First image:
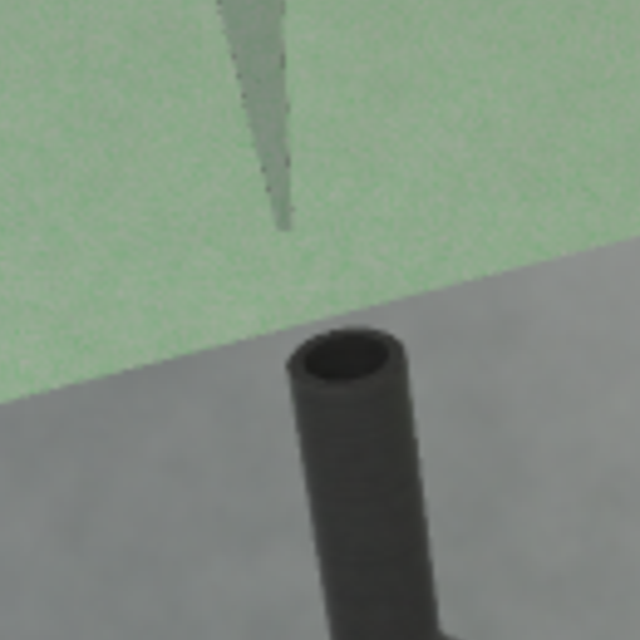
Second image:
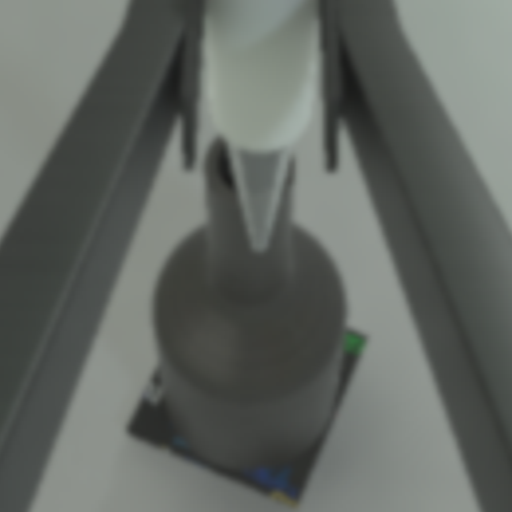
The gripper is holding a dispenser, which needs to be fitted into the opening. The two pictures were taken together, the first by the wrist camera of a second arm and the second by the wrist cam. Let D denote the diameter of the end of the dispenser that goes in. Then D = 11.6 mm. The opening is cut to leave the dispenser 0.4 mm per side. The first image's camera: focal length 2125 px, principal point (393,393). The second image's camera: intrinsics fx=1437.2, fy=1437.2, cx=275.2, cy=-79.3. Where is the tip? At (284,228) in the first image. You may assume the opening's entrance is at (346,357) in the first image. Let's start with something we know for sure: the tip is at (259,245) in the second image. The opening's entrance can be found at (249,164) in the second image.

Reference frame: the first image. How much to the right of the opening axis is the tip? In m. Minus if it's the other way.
-0.0060

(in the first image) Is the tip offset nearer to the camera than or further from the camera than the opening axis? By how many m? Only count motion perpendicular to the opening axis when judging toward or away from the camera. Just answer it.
0.0200 m further

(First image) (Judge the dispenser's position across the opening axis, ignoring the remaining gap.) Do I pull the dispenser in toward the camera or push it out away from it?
Pull it in toward the camera, 20.0 mm.
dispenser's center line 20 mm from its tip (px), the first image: (265,104)
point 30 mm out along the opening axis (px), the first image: (319,169)
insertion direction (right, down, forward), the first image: [0.11, 0.83, 0.54]
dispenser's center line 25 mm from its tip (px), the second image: (259,183)
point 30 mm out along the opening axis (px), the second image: (249,86)
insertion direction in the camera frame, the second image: [-0.01, 0.58, 0.82]
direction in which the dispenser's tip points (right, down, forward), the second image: [-0.01, 0.58, 0.82]
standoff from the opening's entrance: 0.0113 m
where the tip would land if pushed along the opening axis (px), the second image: (258,270)
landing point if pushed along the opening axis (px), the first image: (295,294)
